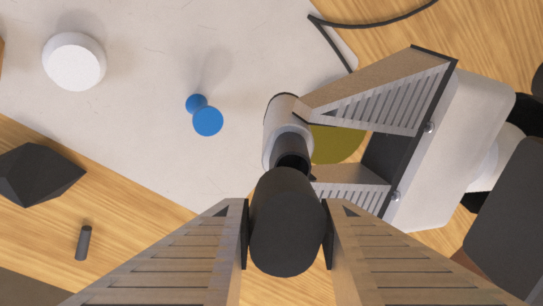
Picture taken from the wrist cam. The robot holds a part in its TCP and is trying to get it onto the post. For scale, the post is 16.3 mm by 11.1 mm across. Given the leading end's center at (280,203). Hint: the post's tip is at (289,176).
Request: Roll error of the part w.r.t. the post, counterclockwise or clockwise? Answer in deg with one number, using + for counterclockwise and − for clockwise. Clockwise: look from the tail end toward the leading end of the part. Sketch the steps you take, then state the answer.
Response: Across its leading end, its midline runs from (252,195) to (307,210)
Matched to the post, that would run from (252,196) to (307,210)
So it's rolled about 1° clockwise
Final answer: -1
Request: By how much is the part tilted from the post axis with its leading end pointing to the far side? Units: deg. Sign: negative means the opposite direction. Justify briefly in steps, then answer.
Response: If it were straight, the part would be seen about 30° from end-on
It's seen about 22° from end-on
Its tail end leans 30 - 22 = 8° to the near side, so its leading end points to the far side
Final answer: 8
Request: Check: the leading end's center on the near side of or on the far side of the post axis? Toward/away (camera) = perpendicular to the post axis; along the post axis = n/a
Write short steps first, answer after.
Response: Leading end at (280,203), post at (289,176)
Gap along the axis ≈ 12.9 mm
Pushed straight on, it lands at (279,181)
Its miss has a component of 4.6 px to the far side
Scale that way ≈ 2.98 px/mm
Offset = 4.6 / 2.98 = 1.5 mm
Final answer: Far side
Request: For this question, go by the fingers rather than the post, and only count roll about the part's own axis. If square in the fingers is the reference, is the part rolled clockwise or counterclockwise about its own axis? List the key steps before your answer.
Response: Across its leading end, its midline runs from (252,195) to (307,210)
Square in the fingers, that would run from (251,203) to (308,202)
So it's rolled about 17° clockwise
Final answer: Clockwise
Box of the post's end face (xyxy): [268, 151, 311, 199]
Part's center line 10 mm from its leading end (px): (283,217)
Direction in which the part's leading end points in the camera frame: [-0.07, -0.24, 0.97]
